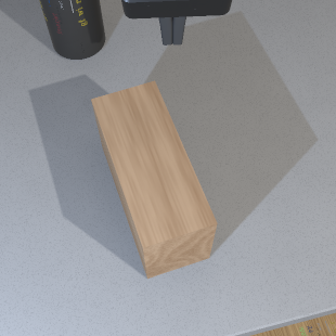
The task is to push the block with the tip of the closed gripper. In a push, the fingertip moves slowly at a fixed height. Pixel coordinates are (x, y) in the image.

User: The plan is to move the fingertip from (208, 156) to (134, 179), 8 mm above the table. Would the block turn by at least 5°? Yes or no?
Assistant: Yes
